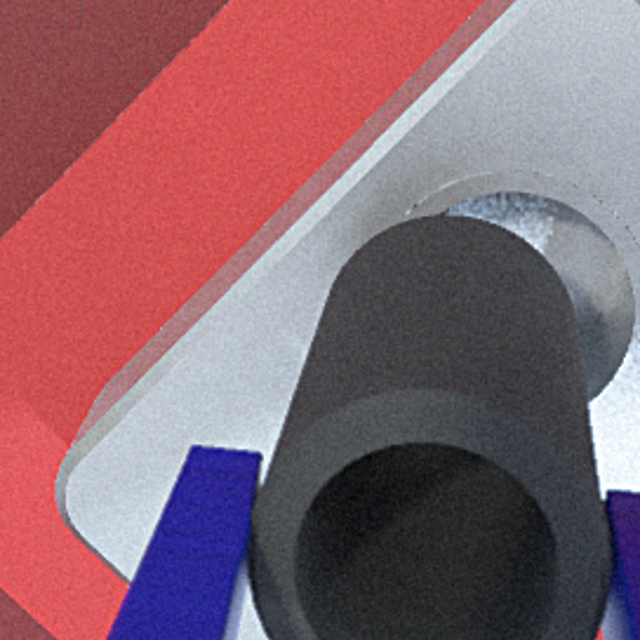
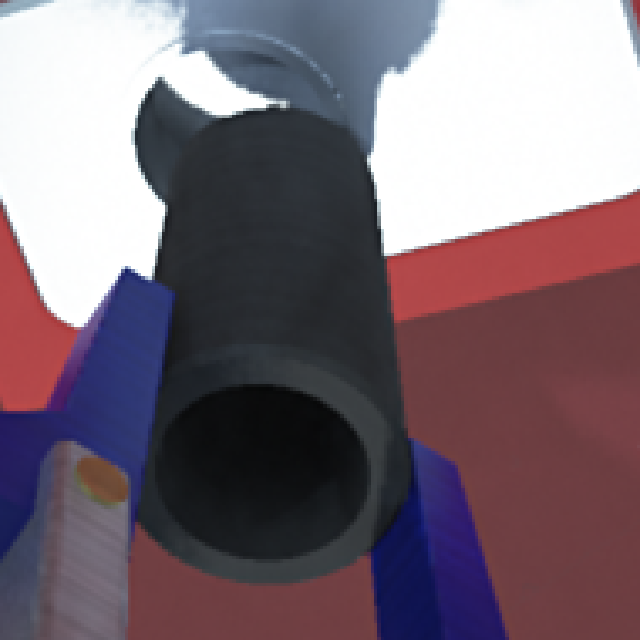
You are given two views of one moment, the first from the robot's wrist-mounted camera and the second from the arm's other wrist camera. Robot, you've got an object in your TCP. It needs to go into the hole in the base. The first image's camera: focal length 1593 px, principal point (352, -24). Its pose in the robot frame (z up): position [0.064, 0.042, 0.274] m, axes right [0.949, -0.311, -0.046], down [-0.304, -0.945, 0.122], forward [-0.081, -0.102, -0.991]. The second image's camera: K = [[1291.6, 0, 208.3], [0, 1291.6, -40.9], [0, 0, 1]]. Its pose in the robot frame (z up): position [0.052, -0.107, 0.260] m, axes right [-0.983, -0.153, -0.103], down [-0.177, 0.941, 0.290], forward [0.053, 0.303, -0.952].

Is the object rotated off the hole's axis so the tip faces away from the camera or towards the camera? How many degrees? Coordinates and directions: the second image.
1° towards
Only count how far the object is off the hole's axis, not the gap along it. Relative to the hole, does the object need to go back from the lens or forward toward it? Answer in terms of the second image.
Forward toward the lens, 2.7 mm.
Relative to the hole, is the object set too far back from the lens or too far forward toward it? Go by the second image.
Too far back from the lens, 2.7 mm.
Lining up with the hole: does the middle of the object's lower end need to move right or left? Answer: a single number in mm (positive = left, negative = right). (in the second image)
7.3
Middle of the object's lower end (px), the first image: (448, 340)
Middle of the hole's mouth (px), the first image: (510, 312)
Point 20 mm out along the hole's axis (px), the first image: (520, 372)
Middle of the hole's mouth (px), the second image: (231, 143)
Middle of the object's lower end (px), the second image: (272, 201)
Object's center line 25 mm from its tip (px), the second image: (268, 301)
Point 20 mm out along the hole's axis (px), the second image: (218, 206)
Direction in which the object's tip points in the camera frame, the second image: [0.07, -0.32, 0.94]
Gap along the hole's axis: 10.8 mm
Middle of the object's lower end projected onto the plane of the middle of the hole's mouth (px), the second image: (276, 167)
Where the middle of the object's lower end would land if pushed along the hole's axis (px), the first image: (447, 310)
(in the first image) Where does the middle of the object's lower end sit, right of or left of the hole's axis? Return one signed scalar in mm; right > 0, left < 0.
-7.7
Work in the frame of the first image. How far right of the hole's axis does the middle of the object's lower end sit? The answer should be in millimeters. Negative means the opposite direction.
-7.7
